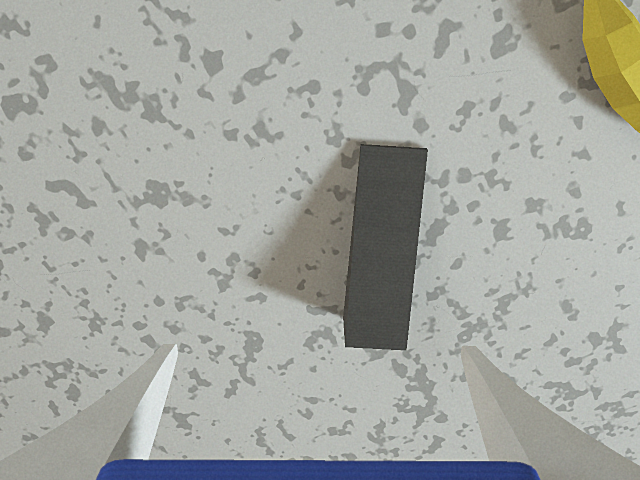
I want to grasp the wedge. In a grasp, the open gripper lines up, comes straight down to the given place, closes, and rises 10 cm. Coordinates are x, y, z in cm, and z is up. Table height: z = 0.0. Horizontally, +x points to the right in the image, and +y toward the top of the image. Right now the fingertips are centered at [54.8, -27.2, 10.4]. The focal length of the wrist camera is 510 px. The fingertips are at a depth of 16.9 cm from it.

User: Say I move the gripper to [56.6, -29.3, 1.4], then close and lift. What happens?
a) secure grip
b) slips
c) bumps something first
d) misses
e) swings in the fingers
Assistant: a
